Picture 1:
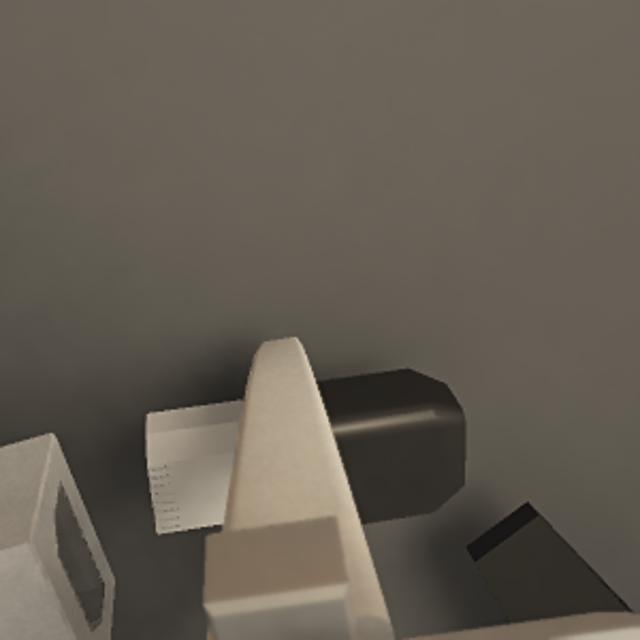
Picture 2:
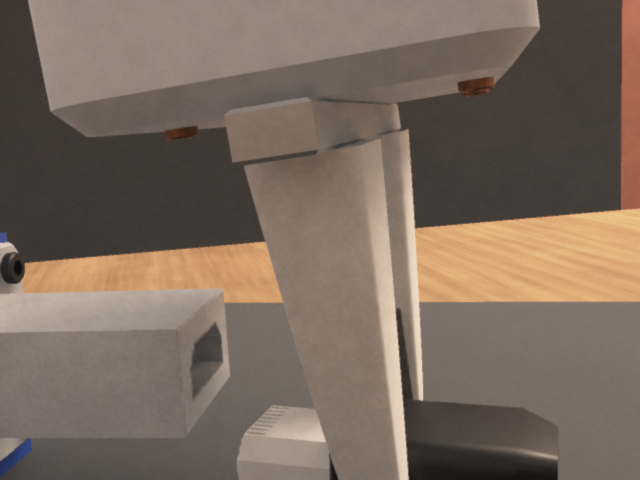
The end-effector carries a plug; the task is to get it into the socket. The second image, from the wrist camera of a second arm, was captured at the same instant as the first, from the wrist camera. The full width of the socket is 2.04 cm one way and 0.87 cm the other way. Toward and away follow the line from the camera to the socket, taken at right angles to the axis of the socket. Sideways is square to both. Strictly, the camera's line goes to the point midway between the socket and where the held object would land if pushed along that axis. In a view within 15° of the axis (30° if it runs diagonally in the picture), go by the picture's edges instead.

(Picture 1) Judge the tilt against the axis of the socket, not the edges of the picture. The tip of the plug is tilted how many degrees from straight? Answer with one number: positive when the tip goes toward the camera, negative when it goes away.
+8°
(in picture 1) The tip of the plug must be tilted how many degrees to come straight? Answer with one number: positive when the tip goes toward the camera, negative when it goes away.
-8°
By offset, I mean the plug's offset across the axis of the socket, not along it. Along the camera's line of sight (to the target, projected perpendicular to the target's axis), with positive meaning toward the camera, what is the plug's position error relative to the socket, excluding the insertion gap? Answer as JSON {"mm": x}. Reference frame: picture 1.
{"mm": -13}
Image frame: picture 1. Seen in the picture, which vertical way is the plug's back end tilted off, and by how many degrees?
Down, 7°
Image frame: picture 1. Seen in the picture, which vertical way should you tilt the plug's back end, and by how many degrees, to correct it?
Up, 7°
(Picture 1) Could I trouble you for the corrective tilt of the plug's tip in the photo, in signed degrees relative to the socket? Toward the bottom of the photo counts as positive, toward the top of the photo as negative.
+7°
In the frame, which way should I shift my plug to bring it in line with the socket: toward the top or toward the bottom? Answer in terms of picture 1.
bottom
